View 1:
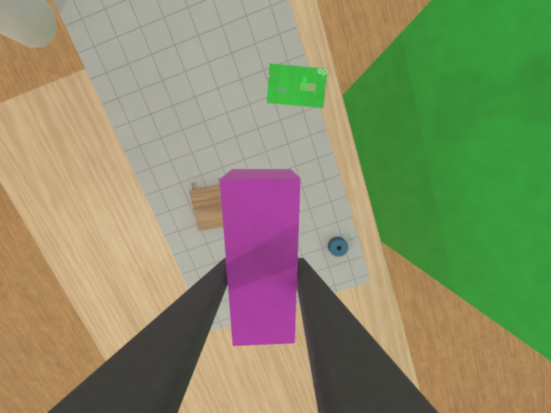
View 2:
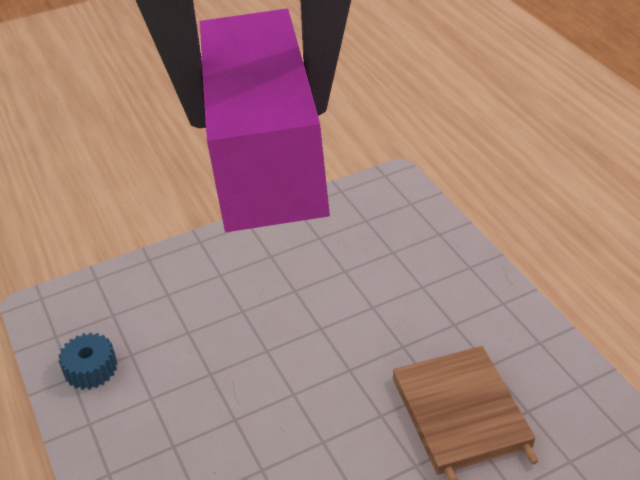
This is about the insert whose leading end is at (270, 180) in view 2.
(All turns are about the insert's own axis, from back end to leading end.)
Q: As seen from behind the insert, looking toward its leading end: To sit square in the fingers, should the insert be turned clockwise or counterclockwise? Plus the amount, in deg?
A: 2.7 deg counterclockwise
